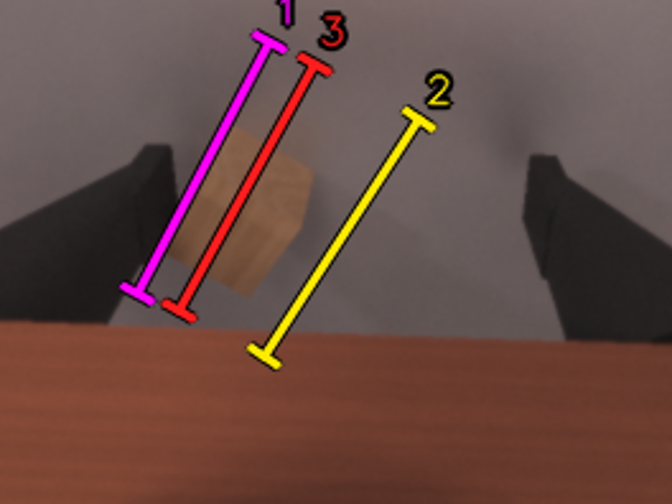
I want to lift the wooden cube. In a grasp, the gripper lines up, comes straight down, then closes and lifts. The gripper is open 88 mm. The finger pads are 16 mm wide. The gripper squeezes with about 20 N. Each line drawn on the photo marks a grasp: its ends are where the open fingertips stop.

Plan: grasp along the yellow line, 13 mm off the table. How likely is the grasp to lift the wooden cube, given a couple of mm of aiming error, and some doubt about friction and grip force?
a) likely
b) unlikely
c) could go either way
b
